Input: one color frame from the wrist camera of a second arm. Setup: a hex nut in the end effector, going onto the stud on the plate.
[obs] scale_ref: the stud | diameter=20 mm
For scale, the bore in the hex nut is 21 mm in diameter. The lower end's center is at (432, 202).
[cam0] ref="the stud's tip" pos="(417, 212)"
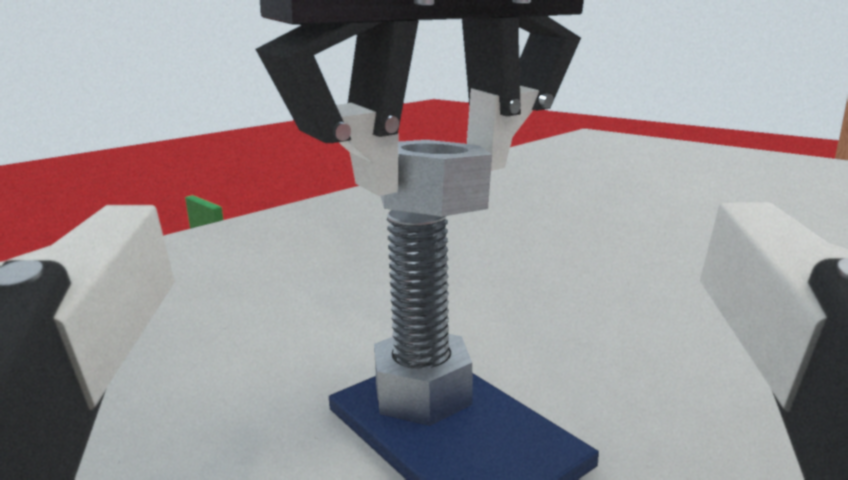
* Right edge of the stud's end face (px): (445, 211)
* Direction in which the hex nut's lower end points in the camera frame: [-0.04, 0.96, 0.29]
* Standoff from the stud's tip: 3 mm
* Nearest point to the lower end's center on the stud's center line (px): (416, 201)
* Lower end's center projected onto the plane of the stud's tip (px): (432, 212)
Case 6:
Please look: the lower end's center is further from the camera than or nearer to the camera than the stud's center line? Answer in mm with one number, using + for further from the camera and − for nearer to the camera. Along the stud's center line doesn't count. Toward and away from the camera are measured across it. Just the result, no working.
0
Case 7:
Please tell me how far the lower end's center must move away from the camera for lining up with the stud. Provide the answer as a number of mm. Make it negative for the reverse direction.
0
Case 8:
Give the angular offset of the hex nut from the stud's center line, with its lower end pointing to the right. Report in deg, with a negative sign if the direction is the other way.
-4
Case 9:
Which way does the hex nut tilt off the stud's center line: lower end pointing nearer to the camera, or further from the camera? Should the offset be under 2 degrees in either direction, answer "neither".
Nearer
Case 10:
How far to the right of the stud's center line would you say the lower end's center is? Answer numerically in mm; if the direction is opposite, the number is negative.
5
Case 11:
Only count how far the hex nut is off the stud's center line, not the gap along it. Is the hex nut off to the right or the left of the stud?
It's off to the right.
